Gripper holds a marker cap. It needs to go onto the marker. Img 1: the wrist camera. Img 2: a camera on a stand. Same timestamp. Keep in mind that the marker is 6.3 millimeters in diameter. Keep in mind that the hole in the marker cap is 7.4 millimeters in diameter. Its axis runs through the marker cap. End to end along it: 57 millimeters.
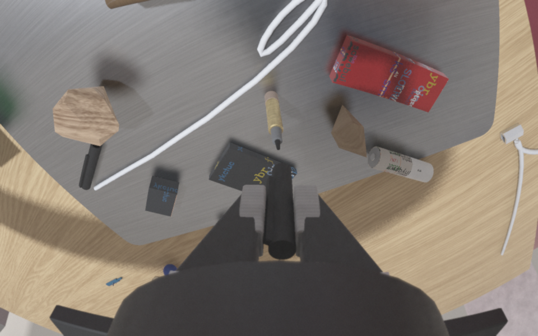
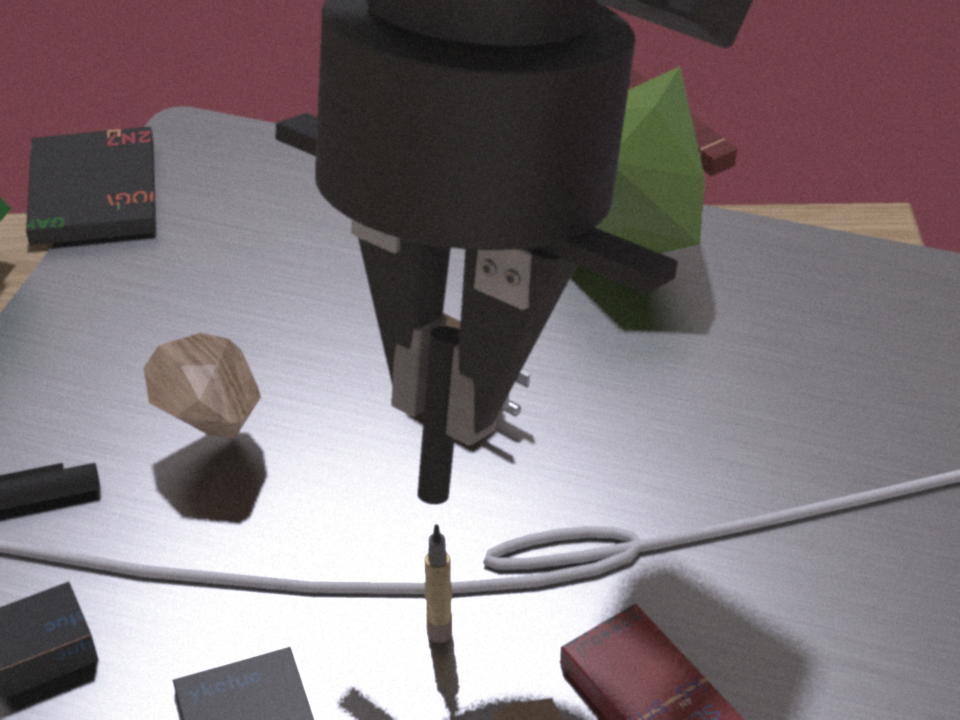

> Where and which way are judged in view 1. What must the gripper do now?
Tilt the marker cap's back end 4° right and 15° away from the camera, pivoting on its leading end. Shift the marker cap 1.6 mm toward the camera. Then push it straight on.
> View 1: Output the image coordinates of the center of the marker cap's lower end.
(281, 171)
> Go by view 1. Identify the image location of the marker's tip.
(278, 148)
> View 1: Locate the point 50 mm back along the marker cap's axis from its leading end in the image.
(282, 238)
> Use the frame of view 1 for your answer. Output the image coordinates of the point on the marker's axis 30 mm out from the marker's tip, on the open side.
(283, 190)
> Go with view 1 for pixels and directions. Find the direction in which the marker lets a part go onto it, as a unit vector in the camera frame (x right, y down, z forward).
[-0.06, -0.69, 0.72]
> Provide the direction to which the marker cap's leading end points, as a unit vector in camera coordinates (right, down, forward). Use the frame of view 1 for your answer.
[0.03, -0.48, 0.88]
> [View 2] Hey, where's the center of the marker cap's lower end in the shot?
(433, 496)
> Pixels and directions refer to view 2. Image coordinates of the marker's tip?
(436, 525)
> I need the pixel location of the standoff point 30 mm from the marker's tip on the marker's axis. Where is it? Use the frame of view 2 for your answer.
(434, 461)
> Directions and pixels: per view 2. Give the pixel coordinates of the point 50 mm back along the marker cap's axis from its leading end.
(446, 354)
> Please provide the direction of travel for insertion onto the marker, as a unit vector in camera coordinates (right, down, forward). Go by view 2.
[0.00, 0.71, 0.70]
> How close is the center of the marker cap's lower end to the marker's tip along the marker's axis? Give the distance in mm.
15.8 mm
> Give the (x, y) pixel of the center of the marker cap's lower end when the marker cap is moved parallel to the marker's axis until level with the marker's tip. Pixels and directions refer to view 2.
(434, 529)
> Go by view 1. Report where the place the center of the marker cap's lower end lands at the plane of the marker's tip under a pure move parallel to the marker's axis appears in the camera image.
(278, 151)
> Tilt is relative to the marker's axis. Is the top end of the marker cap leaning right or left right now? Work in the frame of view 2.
Right
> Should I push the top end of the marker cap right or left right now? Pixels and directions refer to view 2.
Left
